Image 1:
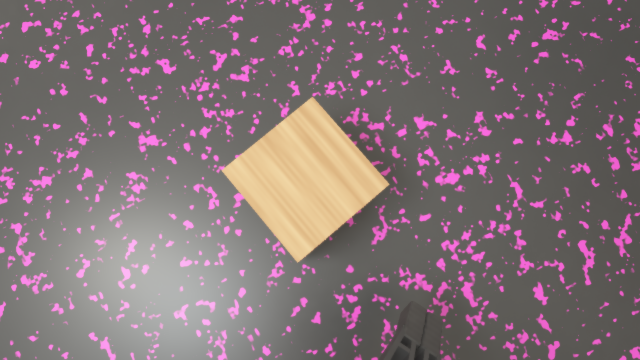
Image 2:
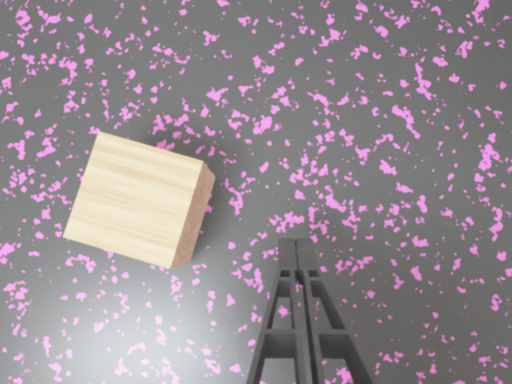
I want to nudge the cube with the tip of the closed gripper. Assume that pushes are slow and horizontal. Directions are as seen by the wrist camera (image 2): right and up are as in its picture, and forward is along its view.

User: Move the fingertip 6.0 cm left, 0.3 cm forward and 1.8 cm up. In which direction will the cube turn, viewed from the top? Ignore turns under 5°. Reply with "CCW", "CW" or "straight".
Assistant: straight

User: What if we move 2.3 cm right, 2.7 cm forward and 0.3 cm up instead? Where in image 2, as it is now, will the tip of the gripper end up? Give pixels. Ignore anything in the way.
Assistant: (340, 232)

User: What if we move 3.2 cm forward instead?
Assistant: (288, 237)

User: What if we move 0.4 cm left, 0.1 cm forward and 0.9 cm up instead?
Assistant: (285, 223)

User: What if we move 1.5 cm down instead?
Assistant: (294, 284)

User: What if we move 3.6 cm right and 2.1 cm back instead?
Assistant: (405, 253)

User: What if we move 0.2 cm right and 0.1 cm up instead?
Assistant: (299, 242)

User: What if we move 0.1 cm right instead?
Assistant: (297, 246)
